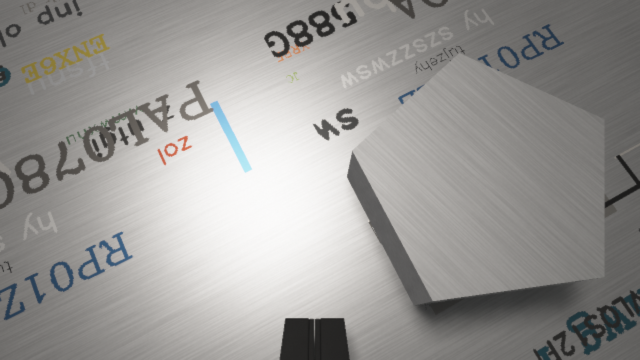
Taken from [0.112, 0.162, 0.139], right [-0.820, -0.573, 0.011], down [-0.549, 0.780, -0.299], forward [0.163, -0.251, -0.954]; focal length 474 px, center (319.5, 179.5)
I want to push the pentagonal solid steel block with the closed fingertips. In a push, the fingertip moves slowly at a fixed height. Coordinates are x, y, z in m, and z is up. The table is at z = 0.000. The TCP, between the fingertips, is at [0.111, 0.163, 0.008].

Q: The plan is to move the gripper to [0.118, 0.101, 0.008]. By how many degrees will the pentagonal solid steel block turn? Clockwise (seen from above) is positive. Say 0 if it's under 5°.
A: 23
